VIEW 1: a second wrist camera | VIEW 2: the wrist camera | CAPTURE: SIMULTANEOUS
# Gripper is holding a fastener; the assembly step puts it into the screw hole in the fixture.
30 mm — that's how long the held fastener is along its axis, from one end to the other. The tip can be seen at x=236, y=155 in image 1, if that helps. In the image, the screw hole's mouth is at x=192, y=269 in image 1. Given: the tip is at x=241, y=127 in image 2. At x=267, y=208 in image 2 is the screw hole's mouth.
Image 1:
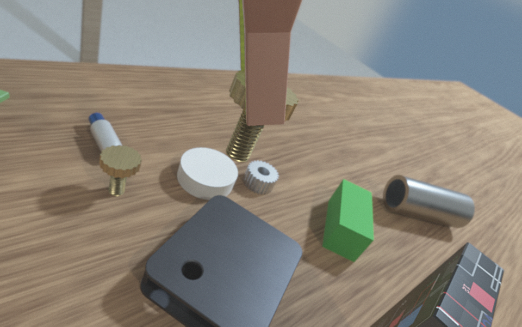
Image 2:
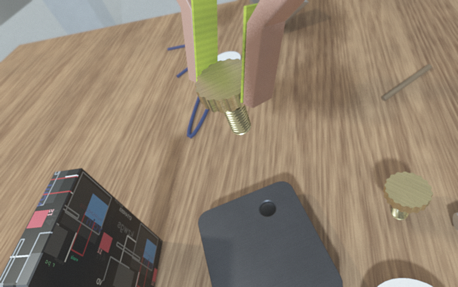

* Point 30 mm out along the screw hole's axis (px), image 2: x=259, y=184
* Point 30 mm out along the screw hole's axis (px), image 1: x=206, y=234
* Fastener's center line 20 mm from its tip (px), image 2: x=230, y=97
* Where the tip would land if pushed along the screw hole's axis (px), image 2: x=268, y=207
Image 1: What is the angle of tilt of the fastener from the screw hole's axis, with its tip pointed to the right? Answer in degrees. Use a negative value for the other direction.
-1.8
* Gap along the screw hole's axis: 79.7 mm
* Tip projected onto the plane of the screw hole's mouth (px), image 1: x=190, y=269
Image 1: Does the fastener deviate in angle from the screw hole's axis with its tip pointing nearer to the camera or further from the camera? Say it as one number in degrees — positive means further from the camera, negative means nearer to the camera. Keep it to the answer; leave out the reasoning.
-3.3
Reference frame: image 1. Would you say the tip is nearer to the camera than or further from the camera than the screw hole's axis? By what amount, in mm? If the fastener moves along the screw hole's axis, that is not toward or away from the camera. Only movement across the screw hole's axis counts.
0.2 mm nearer
